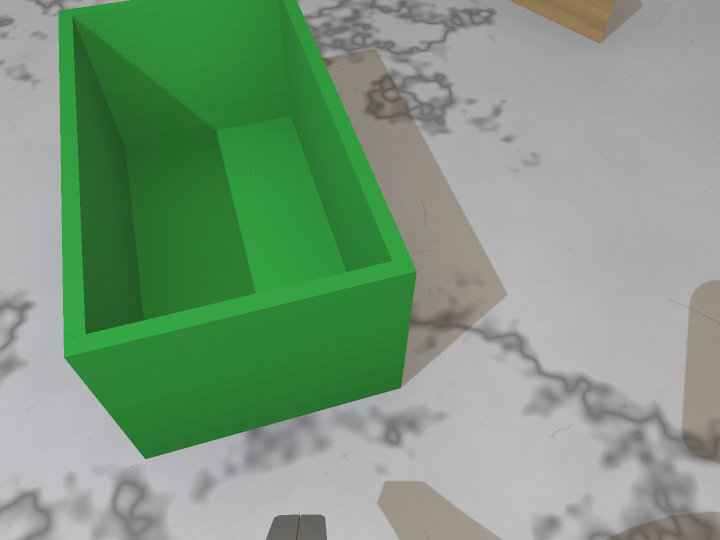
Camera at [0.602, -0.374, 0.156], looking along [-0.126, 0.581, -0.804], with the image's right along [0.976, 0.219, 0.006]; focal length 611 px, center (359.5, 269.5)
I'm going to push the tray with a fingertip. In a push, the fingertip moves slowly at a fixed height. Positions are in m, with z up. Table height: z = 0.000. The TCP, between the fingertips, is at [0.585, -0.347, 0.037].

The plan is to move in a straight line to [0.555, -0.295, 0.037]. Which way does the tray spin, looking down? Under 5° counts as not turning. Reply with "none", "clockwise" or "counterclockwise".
none

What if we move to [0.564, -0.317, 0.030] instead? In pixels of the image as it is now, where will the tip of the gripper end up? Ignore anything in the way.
[248, 371]

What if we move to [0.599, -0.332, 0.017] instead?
[383, 490]

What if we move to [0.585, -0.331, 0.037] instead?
[319, 439]

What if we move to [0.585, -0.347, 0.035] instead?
[301, 526]

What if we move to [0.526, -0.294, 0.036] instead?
[133, 250]
